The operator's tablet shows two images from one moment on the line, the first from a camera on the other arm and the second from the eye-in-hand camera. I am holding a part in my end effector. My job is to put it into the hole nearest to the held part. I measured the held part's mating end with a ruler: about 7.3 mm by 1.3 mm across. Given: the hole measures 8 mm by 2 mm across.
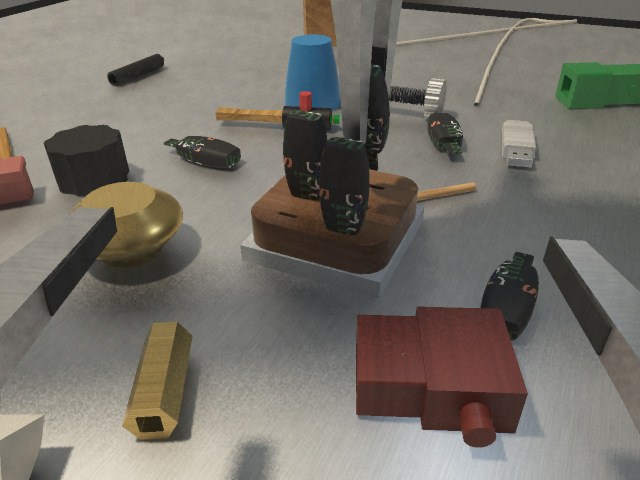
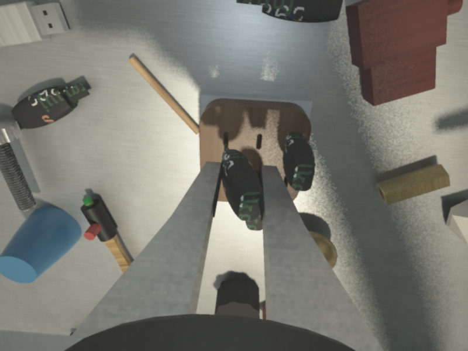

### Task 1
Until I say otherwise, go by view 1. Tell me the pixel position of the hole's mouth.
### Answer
(374, 186)
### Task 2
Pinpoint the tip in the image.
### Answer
(369, 168)
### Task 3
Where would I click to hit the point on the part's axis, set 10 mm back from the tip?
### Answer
(368, 149)
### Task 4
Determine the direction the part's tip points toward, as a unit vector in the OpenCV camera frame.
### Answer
[0.14, 0.64, 0.76]
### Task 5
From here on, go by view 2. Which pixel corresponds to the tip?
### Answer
(225, 150)
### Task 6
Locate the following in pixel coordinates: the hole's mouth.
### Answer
(226, 139)
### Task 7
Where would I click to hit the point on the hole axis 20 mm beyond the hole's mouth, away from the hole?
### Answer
(222, 157)
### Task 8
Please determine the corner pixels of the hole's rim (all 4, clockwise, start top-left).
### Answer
(224, 132), (228, 132), (227, 146), (224, 146)
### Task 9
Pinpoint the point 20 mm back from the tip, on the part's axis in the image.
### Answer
(234, 170)
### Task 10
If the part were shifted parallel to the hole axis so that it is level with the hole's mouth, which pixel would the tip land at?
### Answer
(226, 143)
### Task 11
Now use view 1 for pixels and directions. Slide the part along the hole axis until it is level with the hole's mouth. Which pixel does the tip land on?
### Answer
(369, 185)
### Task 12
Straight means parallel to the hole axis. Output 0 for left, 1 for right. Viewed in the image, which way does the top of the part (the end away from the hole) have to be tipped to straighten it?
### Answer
1
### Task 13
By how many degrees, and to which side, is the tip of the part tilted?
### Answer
5.2° to the right
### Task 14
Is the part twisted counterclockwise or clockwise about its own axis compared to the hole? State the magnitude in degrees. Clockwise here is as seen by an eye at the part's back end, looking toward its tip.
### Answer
Clockwise, 2.1°
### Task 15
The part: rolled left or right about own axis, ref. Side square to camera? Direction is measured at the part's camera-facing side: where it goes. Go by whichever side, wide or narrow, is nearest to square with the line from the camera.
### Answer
Left
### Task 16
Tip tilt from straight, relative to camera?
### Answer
15.1° away from the camera.
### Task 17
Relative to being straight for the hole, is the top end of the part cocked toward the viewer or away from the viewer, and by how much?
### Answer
Toward the viewer, 15.1°
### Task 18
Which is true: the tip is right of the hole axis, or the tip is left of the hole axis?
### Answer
Left
